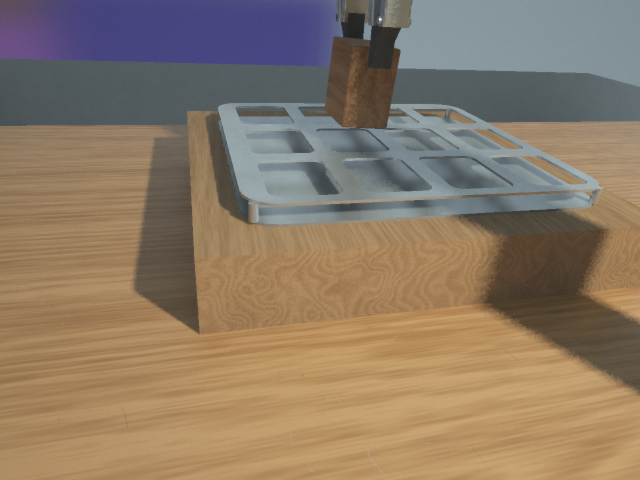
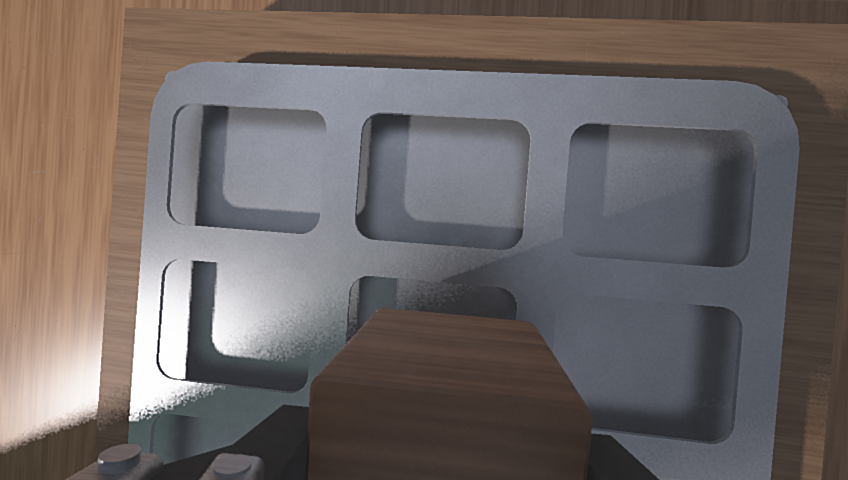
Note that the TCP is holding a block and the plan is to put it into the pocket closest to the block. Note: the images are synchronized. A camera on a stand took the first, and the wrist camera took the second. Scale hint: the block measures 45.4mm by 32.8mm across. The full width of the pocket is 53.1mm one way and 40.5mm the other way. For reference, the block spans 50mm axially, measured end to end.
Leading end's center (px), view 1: (354, 119)
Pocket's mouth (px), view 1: (351, 139)
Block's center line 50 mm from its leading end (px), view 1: (365, 43)
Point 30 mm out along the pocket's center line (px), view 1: (355, 95)
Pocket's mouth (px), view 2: (428, 345)
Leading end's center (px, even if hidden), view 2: (450, 370)
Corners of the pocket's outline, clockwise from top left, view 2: (350, 274), (519, 289), (508, 420), (341, 399)
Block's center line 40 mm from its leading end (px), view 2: (443, 451)
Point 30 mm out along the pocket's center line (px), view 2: (417, 378)
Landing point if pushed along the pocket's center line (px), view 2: (451, 358)
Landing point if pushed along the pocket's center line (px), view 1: (352, 135)

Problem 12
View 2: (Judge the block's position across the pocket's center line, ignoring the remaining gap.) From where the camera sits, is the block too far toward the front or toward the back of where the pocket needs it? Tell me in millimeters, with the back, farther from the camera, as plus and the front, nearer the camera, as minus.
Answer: +2.2 mm

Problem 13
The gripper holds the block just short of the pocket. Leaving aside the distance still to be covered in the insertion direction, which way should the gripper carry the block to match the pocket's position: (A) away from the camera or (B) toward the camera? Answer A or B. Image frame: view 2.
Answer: B

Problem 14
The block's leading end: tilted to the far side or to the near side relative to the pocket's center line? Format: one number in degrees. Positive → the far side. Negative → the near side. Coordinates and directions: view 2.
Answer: -3.0

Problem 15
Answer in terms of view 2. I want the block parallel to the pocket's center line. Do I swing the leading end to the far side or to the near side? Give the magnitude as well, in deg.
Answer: Far side, 3.0 degrees

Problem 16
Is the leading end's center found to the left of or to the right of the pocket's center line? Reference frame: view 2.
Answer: Right

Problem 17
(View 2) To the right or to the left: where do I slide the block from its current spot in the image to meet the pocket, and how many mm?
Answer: To the left, 8.0 mm

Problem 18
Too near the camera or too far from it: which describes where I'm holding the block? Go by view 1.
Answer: Too far from it.

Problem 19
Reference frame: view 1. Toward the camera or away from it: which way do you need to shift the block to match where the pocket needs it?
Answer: Toward
